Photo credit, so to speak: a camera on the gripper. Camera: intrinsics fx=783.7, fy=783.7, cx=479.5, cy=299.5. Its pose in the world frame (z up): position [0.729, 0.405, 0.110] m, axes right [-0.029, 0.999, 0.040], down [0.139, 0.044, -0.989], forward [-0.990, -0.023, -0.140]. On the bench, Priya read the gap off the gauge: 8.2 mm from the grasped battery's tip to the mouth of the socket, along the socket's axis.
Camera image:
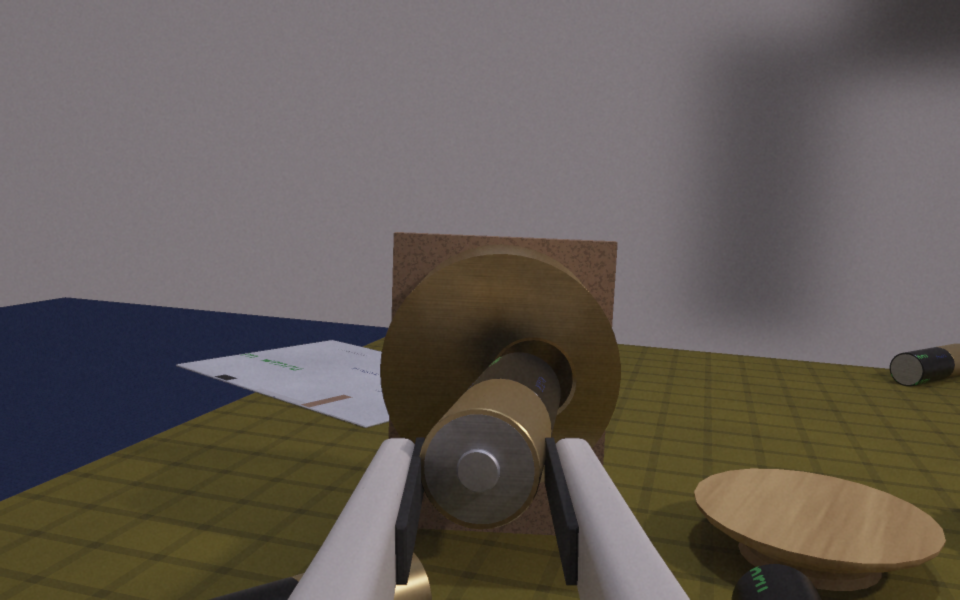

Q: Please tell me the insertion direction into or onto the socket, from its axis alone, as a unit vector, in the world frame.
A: [-1.00, 0.00, 0.00]
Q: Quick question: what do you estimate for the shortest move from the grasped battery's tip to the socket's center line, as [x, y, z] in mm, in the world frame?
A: [0.0, 3.6, 1.5]
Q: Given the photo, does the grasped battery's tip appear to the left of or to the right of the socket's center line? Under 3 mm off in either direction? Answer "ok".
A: left
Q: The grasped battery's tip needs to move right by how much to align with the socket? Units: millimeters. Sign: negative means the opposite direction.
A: 3.6
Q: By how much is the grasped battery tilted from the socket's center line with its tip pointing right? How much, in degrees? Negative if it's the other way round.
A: 7
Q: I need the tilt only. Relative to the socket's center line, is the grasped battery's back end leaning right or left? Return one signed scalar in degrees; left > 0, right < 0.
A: 7
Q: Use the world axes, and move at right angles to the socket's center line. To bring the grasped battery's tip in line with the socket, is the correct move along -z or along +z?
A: +z
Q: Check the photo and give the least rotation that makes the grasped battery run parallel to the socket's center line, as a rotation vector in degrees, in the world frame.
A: [0, 4, 7]
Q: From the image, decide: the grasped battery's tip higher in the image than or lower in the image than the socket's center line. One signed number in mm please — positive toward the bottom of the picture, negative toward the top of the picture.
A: 1.3
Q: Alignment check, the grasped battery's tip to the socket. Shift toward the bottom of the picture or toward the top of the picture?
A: up
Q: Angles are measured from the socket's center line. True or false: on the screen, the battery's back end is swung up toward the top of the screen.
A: True
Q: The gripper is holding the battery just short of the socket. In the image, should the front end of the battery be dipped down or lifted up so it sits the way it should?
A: up
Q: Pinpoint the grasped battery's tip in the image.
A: [519, 392]
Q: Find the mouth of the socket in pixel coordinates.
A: [532, 380]
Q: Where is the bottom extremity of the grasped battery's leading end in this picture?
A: [519, 432]
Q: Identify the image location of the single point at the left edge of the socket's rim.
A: [492, 379]
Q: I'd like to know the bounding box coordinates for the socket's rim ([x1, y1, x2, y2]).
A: [493, 341, 572, 418]
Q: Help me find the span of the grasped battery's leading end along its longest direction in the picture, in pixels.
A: 82 px
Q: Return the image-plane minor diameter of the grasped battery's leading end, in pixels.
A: 79 px
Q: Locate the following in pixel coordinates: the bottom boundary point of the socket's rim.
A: [532, 418]
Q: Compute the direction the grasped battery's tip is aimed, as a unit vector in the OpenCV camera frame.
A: [0.15, -0.07, 0.99]
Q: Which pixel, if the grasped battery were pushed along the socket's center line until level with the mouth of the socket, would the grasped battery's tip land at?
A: [519, 384]
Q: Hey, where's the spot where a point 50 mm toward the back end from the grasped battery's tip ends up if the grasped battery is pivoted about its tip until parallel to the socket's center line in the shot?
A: [525, 458]
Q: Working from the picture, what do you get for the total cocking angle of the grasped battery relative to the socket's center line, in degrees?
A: 8°
